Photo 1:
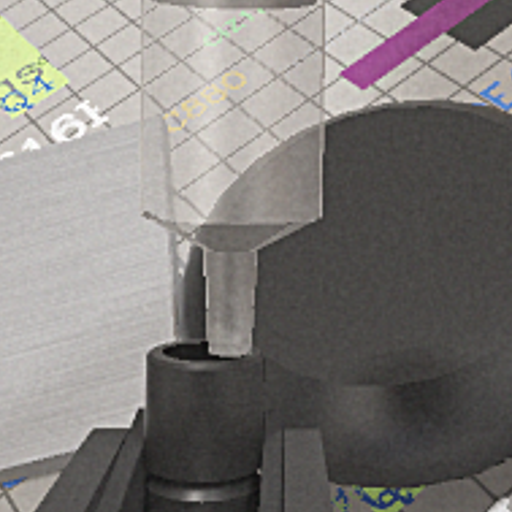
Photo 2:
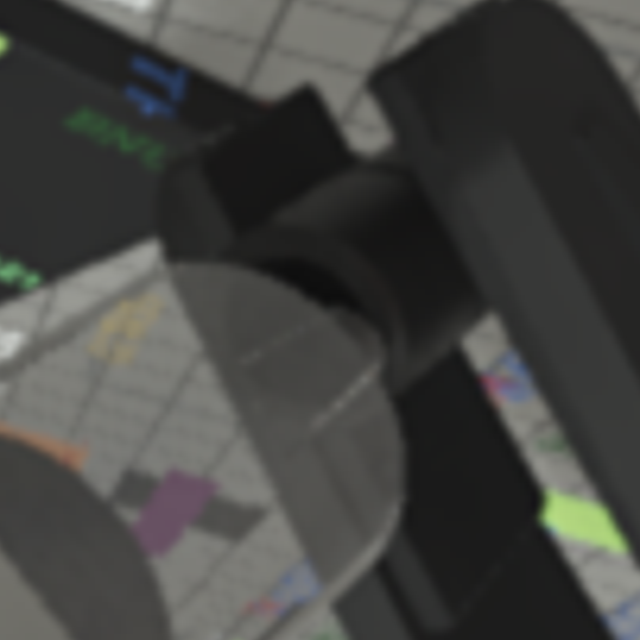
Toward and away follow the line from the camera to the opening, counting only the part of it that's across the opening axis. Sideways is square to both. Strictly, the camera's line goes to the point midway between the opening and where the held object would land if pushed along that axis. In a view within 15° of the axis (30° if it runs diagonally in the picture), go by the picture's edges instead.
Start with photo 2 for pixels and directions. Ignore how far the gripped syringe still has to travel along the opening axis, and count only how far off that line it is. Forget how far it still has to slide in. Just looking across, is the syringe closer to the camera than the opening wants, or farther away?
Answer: closer
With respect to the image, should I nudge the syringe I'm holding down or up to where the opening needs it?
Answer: up
